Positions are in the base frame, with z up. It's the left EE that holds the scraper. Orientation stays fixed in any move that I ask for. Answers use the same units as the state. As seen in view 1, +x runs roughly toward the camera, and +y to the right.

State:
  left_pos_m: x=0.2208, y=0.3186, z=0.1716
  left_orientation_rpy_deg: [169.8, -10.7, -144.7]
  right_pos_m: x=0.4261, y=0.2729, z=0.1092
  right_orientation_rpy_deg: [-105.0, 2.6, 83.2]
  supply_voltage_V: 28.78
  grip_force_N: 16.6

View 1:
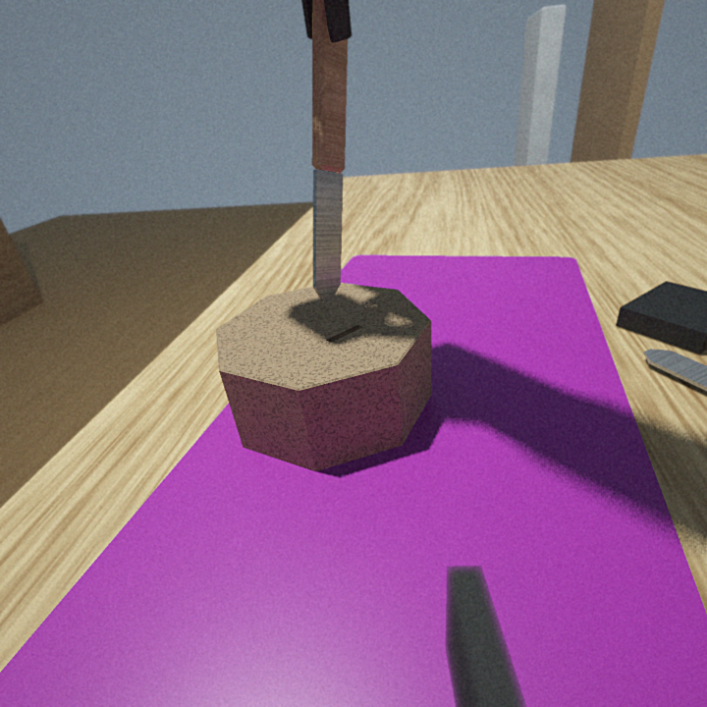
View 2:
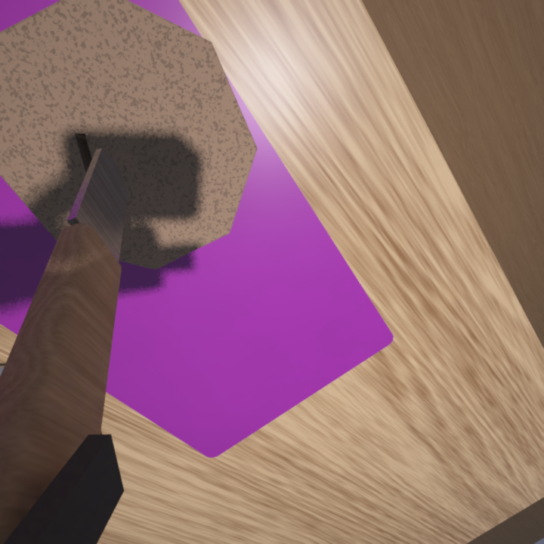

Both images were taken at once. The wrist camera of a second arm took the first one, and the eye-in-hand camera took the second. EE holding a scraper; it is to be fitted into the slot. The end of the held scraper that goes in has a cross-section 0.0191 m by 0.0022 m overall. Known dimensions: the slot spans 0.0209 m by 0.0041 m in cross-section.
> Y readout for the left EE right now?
0.3186
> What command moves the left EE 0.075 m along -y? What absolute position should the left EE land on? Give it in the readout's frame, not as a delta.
x=0.2208, y=0.2436, z=0.1716
